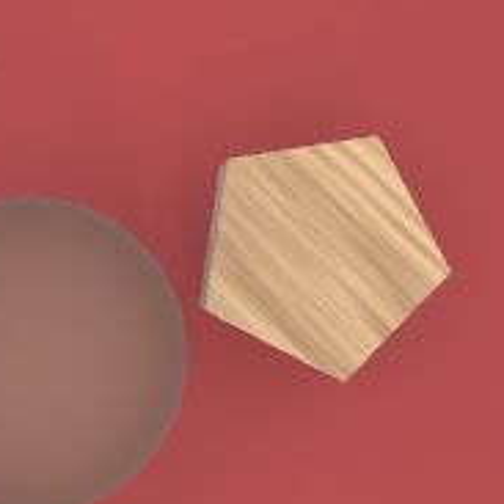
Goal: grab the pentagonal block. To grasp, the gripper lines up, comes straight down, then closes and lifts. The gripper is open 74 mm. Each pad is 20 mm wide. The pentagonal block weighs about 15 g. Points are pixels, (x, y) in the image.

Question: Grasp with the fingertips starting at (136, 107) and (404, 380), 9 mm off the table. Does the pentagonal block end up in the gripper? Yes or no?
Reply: Yes
